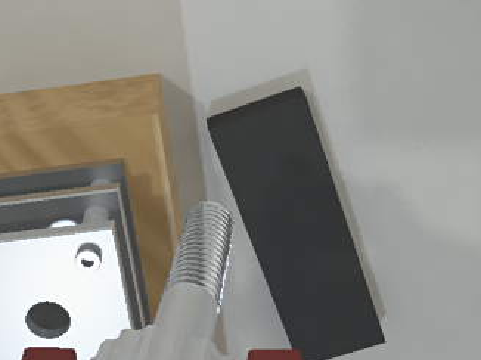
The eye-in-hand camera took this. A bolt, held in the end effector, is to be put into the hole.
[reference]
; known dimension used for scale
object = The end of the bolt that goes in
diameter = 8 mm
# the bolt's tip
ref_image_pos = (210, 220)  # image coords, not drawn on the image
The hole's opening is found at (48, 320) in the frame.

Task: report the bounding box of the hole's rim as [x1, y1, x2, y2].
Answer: [25, 301, 71, 339]
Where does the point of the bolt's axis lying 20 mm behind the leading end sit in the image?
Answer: (191, 298)
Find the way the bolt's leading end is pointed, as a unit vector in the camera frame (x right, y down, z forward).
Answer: [0.20, -0.34, 0.92]
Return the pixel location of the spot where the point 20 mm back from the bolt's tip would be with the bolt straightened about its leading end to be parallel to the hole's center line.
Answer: (220, 299)
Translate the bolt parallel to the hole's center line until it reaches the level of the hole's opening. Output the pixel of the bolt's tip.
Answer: (208, 196)
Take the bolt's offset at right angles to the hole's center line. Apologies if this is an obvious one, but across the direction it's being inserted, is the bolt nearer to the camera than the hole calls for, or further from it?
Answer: nearer
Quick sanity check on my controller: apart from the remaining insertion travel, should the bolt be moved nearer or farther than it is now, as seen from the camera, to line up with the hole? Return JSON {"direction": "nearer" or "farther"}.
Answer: {"direction": "farther"}
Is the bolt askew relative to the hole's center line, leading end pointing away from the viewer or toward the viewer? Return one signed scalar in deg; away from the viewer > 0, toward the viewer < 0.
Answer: -1.9
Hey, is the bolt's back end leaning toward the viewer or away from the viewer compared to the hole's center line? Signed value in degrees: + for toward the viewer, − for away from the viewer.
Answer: -1.9
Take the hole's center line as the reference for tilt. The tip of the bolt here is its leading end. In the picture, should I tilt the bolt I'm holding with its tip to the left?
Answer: Yes
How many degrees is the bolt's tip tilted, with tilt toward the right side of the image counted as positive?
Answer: 11.1°
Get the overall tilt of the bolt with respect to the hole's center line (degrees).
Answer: 11.3
